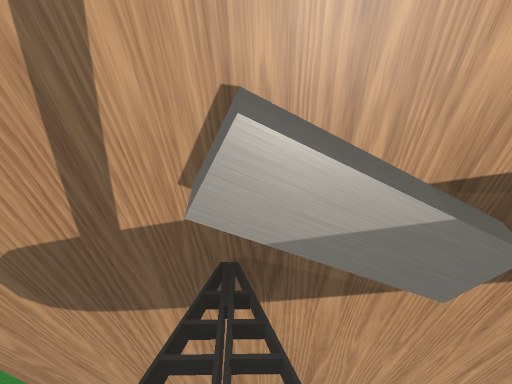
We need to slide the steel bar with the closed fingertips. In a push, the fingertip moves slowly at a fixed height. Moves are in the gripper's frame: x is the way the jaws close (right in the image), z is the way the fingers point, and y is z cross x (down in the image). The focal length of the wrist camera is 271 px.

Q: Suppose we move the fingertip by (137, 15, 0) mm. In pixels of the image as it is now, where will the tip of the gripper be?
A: (492, 283)

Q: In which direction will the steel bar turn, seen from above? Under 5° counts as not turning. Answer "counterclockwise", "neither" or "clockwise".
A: neither

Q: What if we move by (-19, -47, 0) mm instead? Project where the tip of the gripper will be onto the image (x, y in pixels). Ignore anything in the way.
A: (173, 195)
